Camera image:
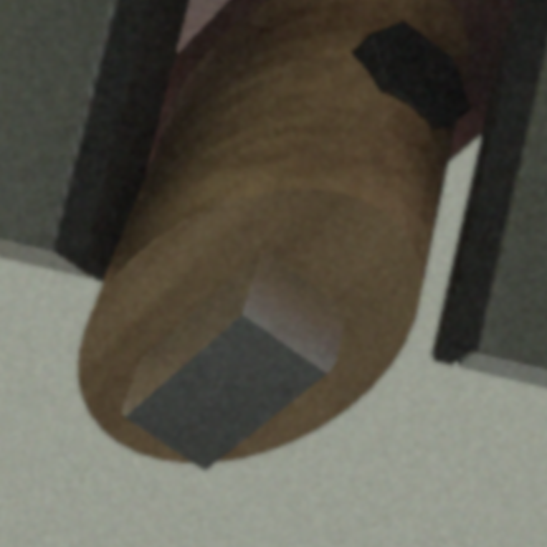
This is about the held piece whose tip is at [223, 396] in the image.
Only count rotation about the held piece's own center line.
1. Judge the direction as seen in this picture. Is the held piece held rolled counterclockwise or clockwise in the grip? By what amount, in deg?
29 degrees clockwise
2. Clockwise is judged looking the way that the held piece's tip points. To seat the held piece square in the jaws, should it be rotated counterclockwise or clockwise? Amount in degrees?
29 degrees clockwise
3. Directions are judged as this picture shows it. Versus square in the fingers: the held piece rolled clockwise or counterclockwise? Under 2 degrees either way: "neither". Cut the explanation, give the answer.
Clockwise
